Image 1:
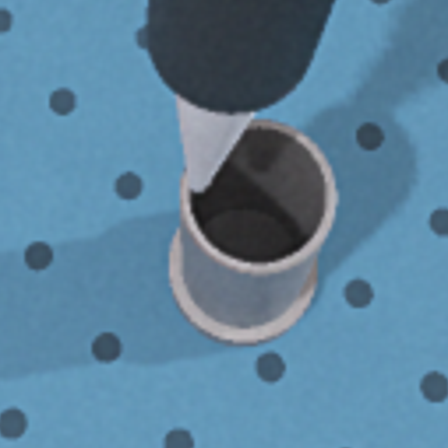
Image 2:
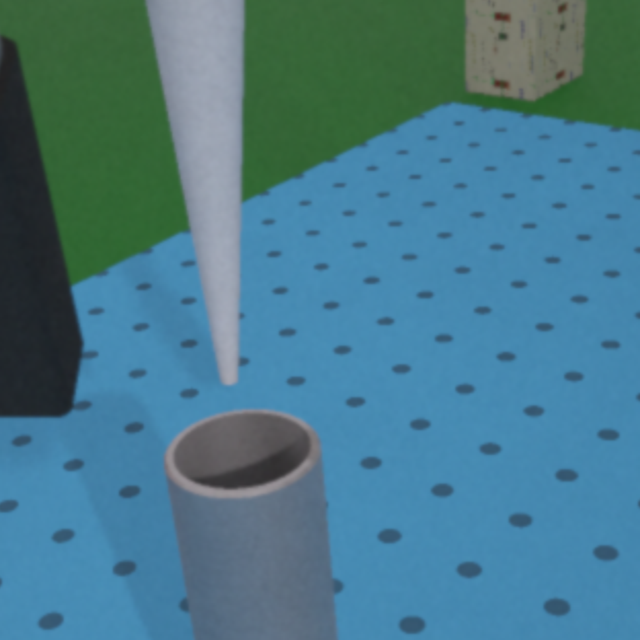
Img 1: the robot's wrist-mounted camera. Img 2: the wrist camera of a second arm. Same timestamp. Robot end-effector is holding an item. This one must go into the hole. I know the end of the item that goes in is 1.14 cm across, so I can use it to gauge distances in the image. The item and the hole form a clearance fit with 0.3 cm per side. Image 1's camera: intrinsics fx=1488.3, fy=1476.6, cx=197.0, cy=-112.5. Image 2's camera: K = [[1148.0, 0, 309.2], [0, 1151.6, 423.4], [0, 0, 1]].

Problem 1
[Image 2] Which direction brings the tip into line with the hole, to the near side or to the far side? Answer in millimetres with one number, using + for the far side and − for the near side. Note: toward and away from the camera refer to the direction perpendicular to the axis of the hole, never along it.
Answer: -8

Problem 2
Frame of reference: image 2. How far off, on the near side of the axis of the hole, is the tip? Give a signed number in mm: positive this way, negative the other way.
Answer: -8

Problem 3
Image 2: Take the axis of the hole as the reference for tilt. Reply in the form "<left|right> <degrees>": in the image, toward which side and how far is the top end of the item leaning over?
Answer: right 2

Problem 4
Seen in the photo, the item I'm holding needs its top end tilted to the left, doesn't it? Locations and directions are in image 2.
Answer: Yes

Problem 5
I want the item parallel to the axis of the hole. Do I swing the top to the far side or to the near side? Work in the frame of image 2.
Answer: far side

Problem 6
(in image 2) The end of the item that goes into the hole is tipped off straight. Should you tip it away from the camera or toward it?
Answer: toward
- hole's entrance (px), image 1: [257, 194]
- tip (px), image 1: [197, 182]
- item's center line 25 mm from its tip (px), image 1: [210, 125]
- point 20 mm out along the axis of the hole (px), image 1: [265, 158]
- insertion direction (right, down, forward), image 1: [0.00, 0.40, 0.92]
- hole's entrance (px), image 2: [242, 449]
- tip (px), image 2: [229, 379]
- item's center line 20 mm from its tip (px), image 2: [216, 236]
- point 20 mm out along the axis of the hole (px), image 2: [223, 305]
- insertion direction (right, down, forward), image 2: [0.08, 0.85, 0.53]
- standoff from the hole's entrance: 6 mm
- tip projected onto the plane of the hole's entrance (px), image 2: [234, 418]
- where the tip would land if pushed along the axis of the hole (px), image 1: [197, 192]
